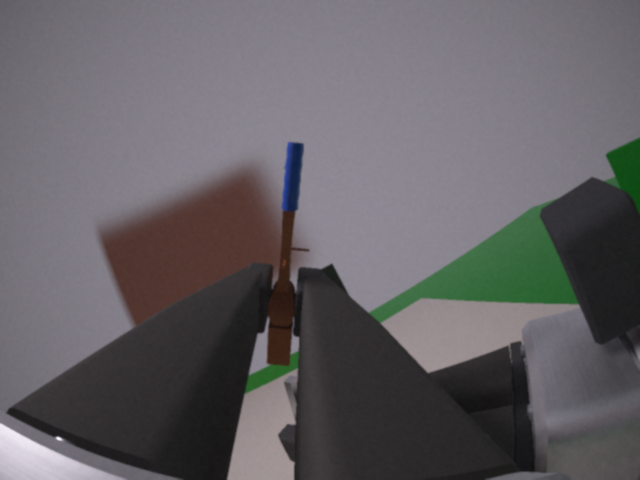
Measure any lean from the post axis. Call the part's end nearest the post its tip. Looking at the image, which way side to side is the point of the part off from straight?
Left
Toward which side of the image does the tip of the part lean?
Left
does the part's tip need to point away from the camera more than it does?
no
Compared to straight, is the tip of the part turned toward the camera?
No
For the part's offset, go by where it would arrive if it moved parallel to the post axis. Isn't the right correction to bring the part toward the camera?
No
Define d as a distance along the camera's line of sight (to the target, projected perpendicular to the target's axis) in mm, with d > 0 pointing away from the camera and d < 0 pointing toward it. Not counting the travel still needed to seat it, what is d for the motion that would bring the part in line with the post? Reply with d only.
2.1
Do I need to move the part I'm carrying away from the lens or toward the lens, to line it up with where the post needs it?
I need to move it away from the lens.
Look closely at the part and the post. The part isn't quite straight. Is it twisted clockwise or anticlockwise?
anticlockwise
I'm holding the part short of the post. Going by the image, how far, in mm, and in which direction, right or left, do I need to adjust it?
2.1 mm, right
